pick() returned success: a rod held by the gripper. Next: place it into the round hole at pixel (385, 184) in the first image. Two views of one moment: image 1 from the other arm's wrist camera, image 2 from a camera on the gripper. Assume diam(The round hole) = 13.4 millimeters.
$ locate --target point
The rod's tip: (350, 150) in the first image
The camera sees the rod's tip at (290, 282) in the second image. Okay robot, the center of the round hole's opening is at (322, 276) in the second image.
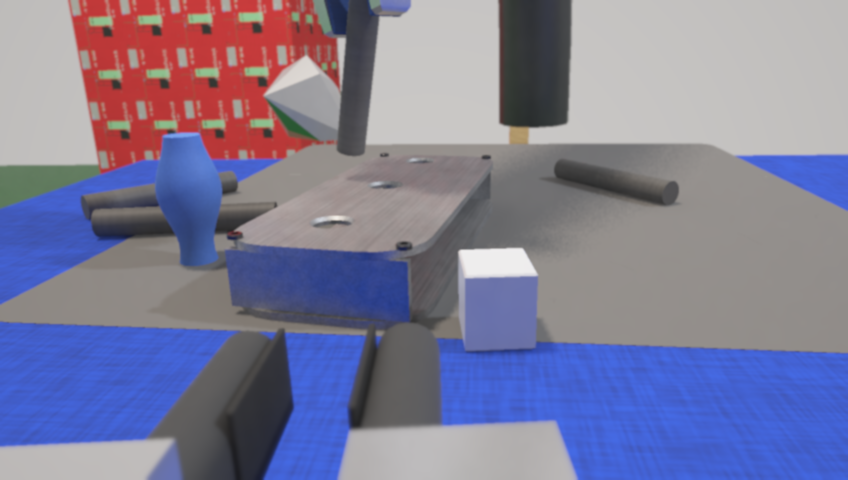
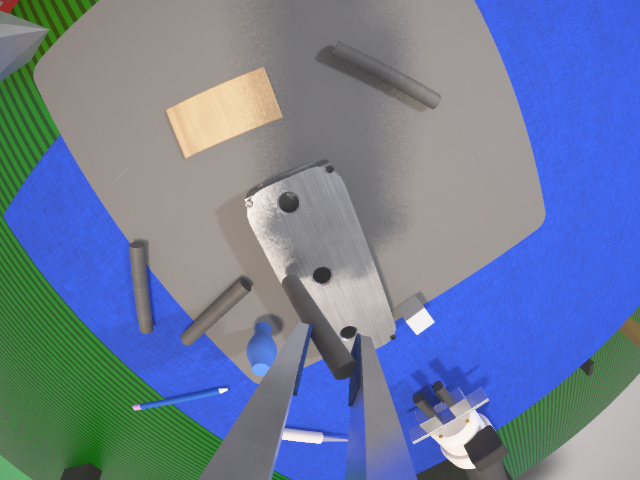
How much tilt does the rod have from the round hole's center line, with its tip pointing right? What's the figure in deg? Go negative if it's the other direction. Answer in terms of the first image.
-9
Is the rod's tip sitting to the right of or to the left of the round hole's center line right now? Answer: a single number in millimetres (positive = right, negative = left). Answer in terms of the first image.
-14.7
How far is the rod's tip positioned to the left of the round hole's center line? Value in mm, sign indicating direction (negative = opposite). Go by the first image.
14.7
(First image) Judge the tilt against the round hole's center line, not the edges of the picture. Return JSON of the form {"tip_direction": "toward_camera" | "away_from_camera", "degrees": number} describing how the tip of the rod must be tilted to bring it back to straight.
{"tip_direction": "toward_camera", "degrees": 14}
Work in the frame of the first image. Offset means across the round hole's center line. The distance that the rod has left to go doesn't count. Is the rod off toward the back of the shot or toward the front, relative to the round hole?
Toward the back
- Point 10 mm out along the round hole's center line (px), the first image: (384, 162)
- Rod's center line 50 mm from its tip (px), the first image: (361, 38)
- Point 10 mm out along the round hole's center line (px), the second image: (324, 283)
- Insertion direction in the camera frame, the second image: [-0.12, -0.36, 0.92]
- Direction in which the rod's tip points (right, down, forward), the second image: [-0.39, -0.41, 0.83]
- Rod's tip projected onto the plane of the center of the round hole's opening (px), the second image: (289, 274)
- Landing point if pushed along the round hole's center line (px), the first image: (352, 177)
